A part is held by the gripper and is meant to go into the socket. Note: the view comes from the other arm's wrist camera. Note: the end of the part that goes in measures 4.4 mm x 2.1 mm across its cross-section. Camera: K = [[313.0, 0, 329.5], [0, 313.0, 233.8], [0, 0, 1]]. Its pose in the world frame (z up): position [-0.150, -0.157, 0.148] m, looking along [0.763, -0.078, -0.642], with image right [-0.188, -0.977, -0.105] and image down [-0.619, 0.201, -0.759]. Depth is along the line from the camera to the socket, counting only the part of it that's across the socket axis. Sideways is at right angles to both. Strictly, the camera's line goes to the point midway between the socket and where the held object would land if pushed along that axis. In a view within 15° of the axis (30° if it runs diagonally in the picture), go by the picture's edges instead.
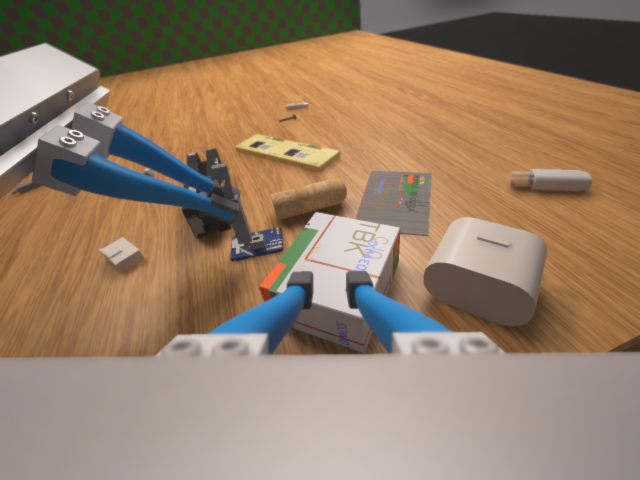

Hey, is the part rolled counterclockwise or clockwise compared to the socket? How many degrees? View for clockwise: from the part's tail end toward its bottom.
Can't tell exactly from this view: somewhere between 35° clockwise and 26° counterclockwise. I'd look again from closer, or from another side.
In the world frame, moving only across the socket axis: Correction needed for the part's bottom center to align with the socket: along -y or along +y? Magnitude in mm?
6 mm -y
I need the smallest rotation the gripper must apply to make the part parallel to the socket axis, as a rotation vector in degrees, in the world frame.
[0, -4, 0]
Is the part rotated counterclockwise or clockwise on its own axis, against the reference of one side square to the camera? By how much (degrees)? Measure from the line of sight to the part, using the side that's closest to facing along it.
Can't tell exactly from this view: somewhere between 42° clockwise and 19° counterclockwise. I'd look again from closer, or from another side.
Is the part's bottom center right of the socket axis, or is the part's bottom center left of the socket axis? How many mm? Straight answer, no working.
7 mm left
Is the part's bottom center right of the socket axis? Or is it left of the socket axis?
Left
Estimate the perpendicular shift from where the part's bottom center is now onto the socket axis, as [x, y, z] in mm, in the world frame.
[6.7, -5.8, 0.0]
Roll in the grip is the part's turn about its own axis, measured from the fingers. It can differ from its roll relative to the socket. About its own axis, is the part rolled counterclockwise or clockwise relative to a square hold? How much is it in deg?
Unclear from this view: probably between 26° clockwise and 34° counterclockwise. A closer look or another angle would help.
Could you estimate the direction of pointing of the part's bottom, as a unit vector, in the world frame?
[-0.08, -0.01, -1.00]
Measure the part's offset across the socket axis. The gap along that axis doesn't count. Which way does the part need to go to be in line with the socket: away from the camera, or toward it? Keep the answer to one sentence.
It needs to go away from the camera.
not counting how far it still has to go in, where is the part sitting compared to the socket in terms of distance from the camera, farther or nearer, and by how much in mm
nearer, 5 mm
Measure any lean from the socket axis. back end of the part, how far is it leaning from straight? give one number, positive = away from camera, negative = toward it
+4°
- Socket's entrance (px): [256, 238]
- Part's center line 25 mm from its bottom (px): [236, 215]
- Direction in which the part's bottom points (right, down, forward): [0.12, 0.80, 0.58]
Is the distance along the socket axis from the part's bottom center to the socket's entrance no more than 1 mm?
Yes
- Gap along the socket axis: 0 mm
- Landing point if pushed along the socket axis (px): [247, 246]
